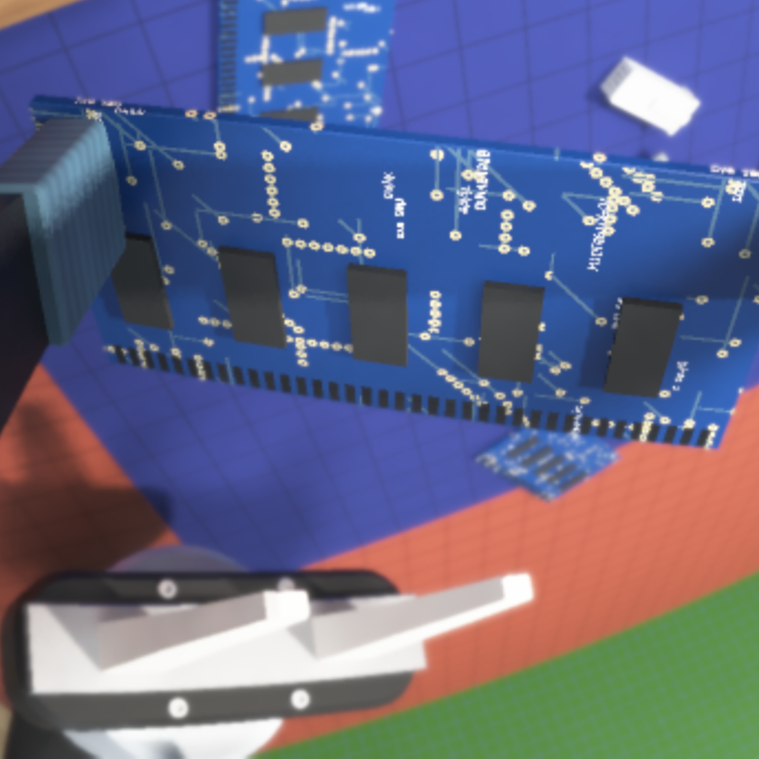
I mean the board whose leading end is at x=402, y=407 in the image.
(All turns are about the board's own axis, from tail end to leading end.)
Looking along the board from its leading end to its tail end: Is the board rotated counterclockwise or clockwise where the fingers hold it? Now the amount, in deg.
counterclockwise, 10°

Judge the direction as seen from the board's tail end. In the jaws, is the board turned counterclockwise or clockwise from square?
clockwise

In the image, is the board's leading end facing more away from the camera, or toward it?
away
